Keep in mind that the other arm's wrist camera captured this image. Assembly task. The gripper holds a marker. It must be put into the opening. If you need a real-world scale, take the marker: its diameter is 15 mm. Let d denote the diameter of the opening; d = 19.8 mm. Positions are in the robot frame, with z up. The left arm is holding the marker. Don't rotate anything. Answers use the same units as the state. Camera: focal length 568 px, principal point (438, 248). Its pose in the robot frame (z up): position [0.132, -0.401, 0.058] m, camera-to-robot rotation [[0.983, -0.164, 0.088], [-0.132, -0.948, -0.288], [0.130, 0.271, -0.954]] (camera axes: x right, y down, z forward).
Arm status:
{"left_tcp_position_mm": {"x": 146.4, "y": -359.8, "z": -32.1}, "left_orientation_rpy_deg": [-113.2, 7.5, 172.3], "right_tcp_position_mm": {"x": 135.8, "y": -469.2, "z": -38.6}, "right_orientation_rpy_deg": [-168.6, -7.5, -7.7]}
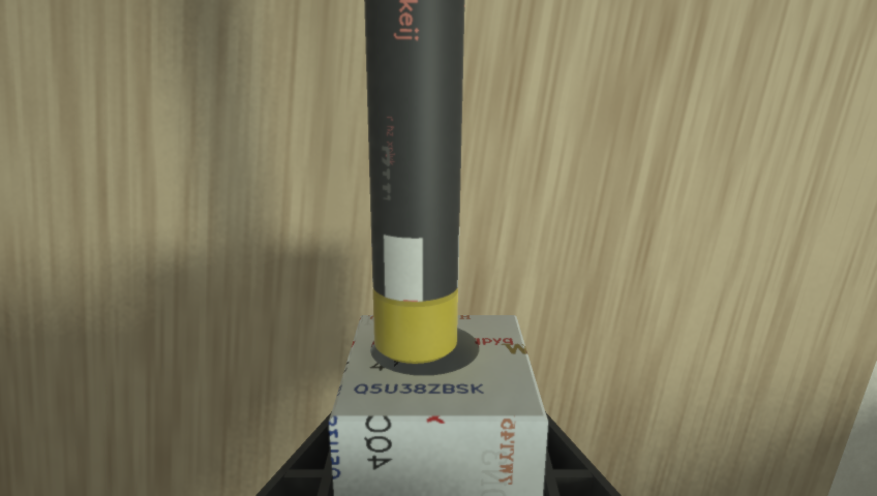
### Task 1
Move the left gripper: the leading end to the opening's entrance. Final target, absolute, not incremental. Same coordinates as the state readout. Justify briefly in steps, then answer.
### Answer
Now at {"x": 146.4, "y": -359.8, "z": -32.1}
Move by {"x": 1.6, "y": -0.4, "z": 0.4}
x: 146.4 + 1.6 = 148.0
y: -359.8 - 0.4 = -360.2
z: -32.1 + 0.4 = -31.7
Answer: {"x": 148.0, "y": -360.2, "z": -31.7}

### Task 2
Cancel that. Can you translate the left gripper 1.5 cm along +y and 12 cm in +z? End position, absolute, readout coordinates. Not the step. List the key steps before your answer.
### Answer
Now at {"x": 146.4, "y": -359.8, "z": -32.1}
Move by {"x": 0.0, "y": 15.0, "z": 120.0}
x: 146.4 + 0.0 = 146.4
y: -359.8 + 15.0 = -344.8
z: -32.1 + 120.0 = 87.9
Answer: {"x": 146.4, "y": -344.8, "z": 87.9}
